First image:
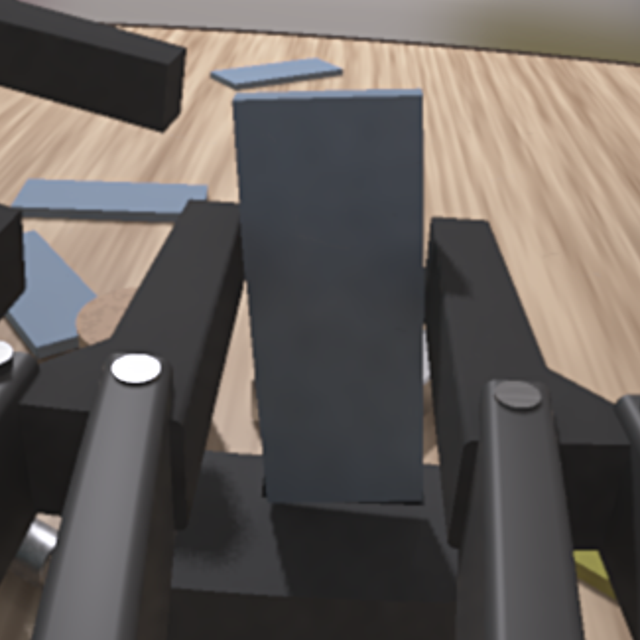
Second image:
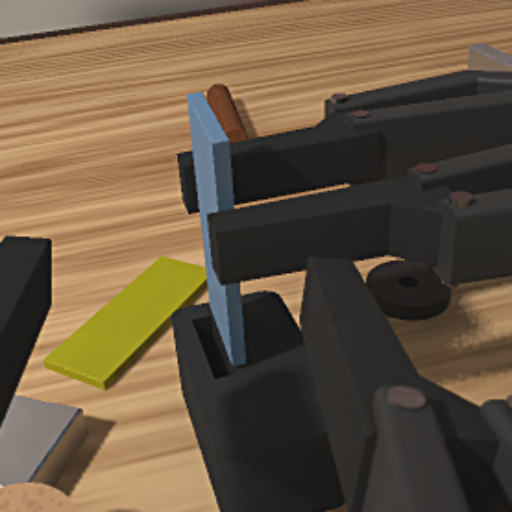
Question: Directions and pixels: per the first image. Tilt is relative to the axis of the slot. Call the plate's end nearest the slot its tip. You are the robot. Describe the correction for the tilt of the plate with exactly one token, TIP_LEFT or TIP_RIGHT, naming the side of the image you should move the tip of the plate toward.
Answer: TIP_LEFT
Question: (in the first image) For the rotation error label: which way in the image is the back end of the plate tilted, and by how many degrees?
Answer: Left, 6°
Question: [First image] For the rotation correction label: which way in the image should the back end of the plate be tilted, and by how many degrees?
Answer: Right, 6°
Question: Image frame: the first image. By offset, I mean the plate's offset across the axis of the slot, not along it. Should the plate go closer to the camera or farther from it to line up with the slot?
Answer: Farther
